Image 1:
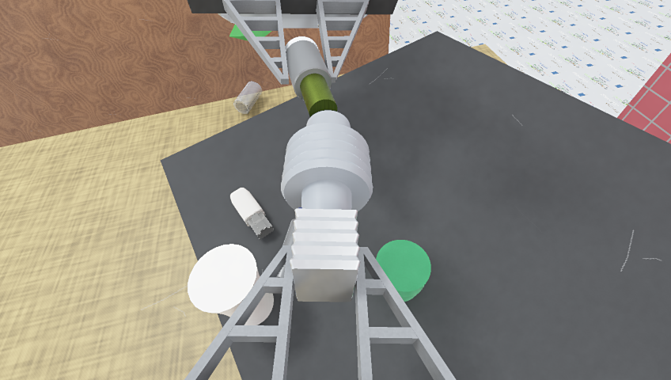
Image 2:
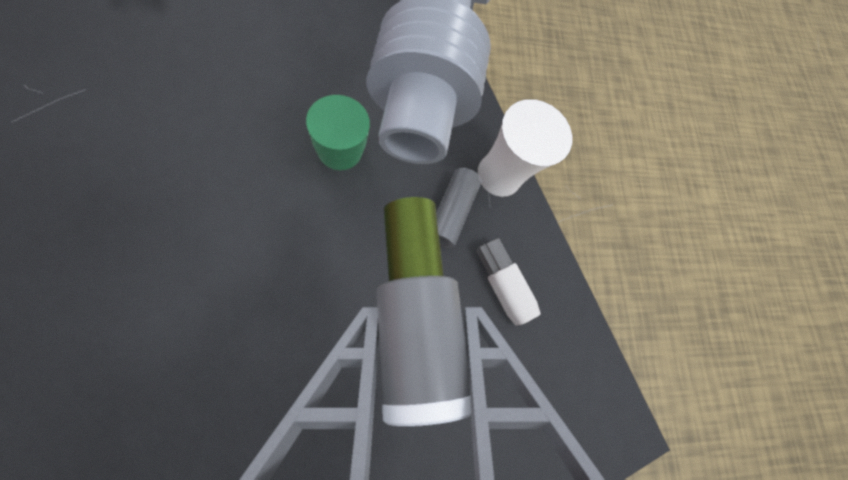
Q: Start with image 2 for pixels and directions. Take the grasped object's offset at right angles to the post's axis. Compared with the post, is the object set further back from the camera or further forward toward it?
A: Further forward
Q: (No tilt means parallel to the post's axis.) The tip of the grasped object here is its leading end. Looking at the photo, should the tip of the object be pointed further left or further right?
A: It should be pointed further right.
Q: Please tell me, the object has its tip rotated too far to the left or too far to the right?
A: Too far to the left.
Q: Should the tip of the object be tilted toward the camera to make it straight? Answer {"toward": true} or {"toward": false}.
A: {"toward": true}
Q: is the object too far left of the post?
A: no
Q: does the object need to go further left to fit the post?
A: yes
